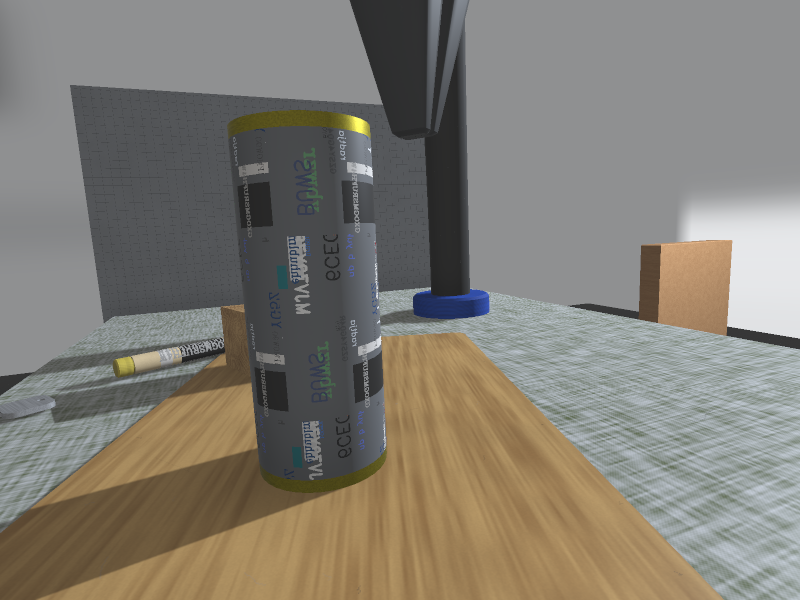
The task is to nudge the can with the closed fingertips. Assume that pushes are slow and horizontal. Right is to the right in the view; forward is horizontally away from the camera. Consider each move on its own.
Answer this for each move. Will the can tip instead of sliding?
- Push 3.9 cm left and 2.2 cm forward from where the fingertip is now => Yes.
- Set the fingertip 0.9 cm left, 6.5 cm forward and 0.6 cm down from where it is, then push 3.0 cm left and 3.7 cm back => Yes.
